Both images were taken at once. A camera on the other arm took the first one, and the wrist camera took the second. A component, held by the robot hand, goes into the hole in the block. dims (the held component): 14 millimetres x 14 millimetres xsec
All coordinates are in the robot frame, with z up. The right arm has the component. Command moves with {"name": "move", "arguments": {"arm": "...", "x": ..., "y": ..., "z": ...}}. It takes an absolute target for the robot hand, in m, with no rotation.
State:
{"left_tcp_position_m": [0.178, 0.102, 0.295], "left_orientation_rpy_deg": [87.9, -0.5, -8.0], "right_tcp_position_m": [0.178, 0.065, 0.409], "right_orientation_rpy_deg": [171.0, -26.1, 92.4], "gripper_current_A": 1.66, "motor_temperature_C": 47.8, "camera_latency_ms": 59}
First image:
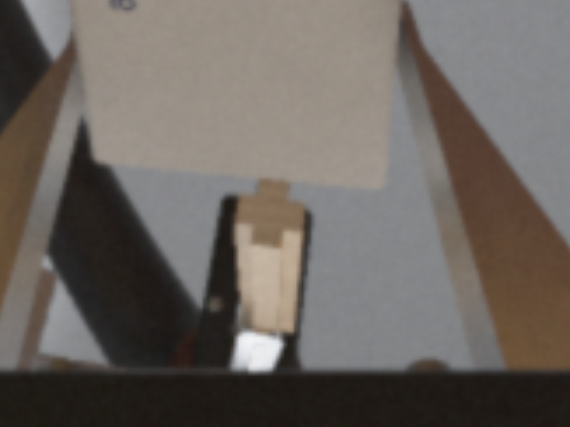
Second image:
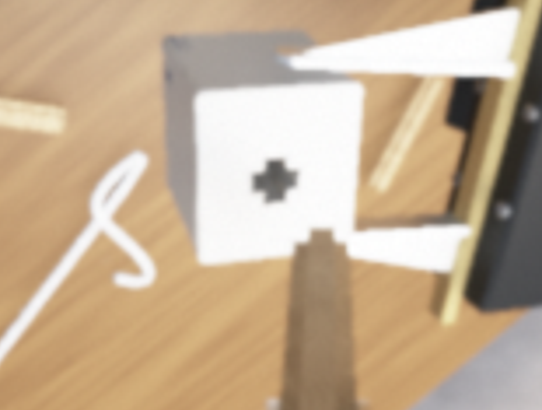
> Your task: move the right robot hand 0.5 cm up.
{"name": "move", "arguments": {"arm": "right", "x": 0.178, "y": 0.065, "z": 0.414}}

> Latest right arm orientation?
[171.0, -26.1, 92.4]
